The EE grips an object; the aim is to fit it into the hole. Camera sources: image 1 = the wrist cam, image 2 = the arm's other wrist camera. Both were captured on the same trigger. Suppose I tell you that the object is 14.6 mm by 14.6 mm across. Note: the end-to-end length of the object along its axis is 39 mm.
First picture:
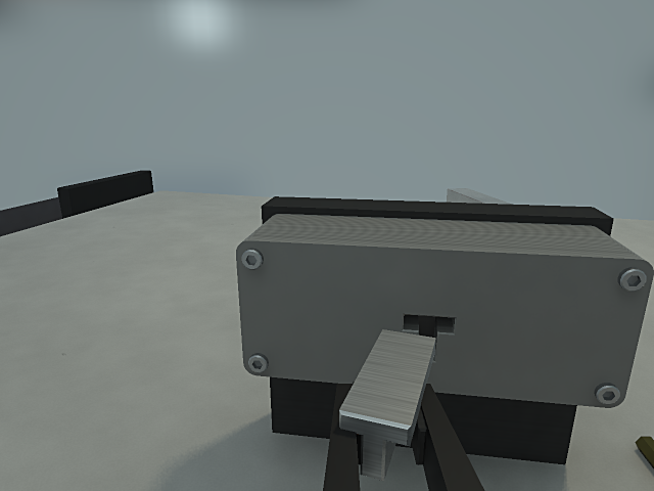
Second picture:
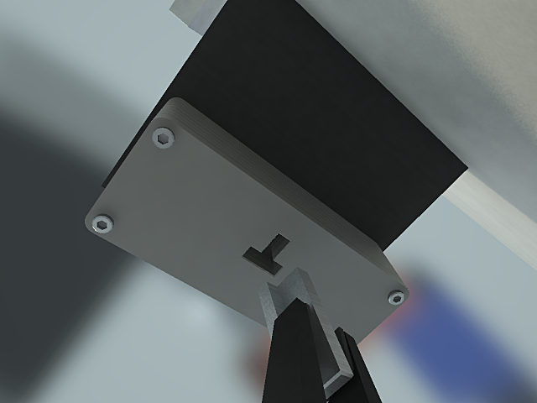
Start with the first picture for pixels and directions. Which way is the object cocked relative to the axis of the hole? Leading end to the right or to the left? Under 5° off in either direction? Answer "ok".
right
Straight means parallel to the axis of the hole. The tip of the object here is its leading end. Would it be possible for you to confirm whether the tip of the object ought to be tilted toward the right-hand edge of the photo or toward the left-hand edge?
It ought to be tilted toward the left-hand edge.
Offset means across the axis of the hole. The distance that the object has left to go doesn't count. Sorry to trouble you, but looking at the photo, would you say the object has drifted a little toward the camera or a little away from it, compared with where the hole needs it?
toward
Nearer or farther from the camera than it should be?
nearer
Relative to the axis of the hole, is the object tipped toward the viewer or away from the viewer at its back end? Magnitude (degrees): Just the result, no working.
toward, 2°
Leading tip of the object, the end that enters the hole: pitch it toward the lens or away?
Toward the lens
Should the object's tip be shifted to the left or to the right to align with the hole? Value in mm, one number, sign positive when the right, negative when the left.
+5.9
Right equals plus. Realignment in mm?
5.9 mm
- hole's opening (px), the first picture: (427, 339)
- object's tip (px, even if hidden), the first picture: (407, 356)
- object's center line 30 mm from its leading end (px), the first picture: (382, 422)
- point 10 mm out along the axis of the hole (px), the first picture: (429, 356)
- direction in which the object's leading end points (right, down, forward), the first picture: [0.33, -0.27, 0.90]
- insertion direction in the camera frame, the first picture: [0.15, -0.31, 0.94]
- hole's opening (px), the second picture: (271, 252)
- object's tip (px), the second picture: (287, 282)
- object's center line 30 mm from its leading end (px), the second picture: (316, 360)
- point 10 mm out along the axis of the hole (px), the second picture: (274, 268)
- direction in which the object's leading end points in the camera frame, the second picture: [-0.23, -0.53, 0.82]
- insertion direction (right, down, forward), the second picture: [-0.11, -0.43, 0.90]
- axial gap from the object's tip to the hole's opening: 12.3 mm
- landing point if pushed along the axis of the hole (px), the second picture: (282, 262)
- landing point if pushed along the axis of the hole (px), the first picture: (407, 335)
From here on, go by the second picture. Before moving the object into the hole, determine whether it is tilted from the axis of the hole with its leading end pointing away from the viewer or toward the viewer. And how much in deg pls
toward, 9°
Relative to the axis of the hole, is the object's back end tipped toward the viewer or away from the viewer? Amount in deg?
away, 9°
